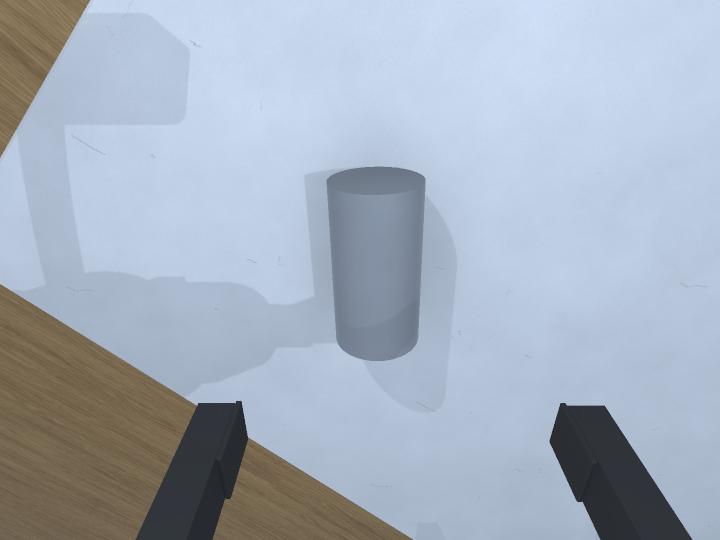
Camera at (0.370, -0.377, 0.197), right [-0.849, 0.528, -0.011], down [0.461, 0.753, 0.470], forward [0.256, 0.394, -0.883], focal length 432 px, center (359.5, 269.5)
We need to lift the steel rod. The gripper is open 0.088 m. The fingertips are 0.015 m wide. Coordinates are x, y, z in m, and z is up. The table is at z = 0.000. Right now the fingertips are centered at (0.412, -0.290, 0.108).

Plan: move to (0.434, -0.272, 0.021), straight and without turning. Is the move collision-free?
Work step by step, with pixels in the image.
Path of the gripper's tip: (399, 421) to (365, 323)
Height above the table: 0.108 m to 0.021 m
Nothing is in the way.
Answer: Yes

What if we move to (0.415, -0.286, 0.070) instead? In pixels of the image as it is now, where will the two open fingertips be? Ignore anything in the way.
(269, 351) and (509, 352)

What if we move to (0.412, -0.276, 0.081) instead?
(287, 384) and (538, 386)
